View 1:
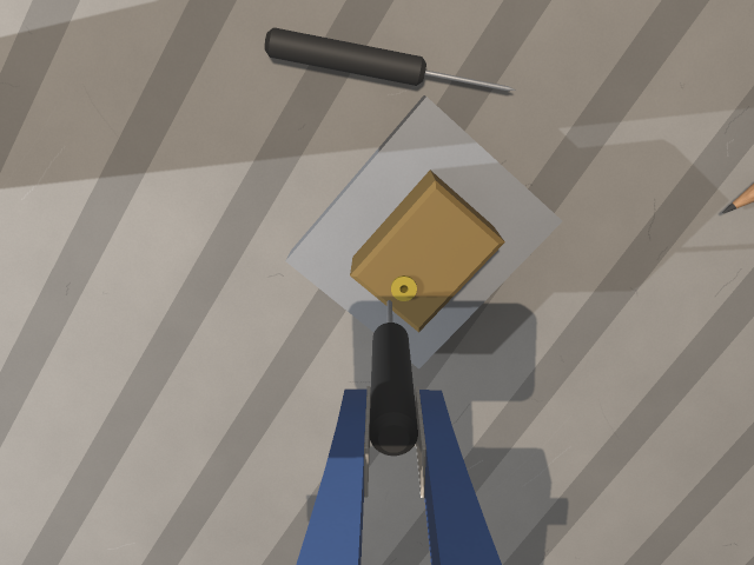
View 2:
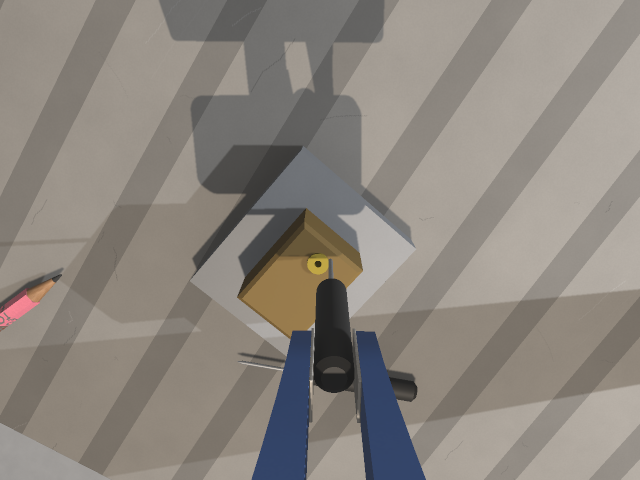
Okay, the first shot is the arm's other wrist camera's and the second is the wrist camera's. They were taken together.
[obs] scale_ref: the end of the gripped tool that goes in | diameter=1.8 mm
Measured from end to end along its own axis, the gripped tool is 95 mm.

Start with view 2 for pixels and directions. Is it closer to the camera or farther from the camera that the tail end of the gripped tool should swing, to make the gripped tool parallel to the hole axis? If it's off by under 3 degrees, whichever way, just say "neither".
neither
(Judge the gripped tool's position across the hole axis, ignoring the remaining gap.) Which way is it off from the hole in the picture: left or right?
Right
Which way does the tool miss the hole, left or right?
right
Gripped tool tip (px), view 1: (389, 300)
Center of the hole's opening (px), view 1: (404, 289)
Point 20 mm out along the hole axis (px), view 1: (405, 308)
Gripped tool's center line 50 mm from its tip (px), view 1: (391, 356)
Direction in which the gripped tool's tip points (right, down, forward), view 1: [0.01, -0.29, 0.96]
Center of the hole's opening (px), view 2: (318, 264)
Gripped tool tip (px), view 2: (330, 258)
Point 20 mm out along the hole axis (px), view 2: (317, 280)
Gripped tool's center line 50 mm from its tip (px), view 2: (331, 307)
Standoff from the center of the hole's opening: 3 mm
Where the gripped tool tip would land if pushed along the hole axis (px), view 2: (330, 256)
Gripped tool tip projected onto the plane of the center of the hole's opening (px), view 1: (389, 297)
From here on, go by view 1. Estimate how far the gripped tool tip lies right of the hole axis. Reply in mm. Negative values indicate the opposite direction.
-5
